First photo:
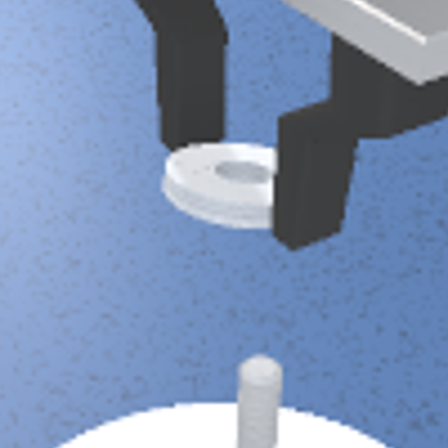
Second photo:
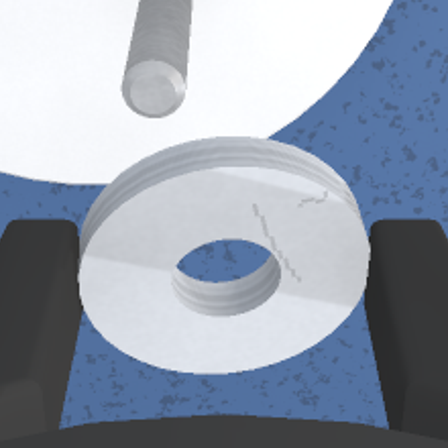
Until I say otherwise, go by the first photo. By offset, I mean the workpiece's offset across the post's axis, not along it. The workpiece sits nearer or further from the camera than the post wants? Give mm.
Further, 6.9 mm.
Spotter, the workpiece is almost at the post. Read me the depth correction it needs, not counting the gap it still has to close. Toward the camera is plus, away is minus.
+6.9 mm
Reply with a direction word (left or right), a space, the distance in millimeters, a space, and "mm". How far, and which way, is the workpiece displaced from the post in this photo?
left 5.2 mm
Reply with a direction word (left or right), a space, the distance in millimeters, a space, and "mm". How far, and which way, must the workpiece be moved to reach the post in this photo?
right 5.2 mm
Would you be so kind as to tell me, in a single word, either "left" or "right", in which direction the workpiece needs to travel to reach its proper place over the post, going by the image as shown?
right
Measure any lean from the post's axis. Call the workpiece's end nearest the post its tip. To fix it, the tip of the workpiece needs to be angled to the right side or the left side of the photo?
It needs to be angled to the right side.
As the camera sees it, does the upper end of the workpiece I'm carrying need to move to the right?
No
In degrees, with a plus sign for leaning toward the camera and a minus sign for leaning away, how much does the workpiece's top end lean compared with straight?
-11°
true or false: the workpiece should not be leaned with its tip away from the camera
false
